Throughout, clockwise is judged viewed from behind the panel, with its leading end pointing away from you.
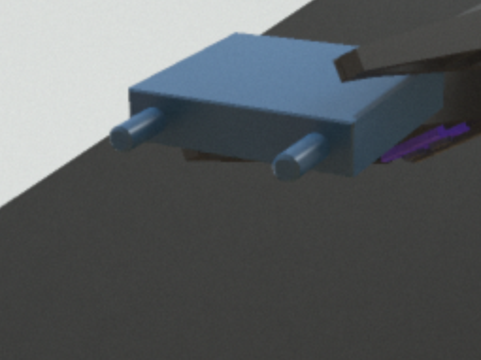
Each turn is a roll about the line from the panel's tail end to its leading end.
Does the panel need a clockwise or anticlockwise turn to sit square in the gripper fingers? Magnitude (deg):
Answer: clockwise, 32 deg
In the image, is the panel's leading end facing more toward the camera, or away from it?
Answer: toward
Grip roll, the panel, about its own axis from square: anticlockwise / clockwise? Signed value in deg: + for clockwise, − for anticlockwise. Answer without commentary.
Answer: -32
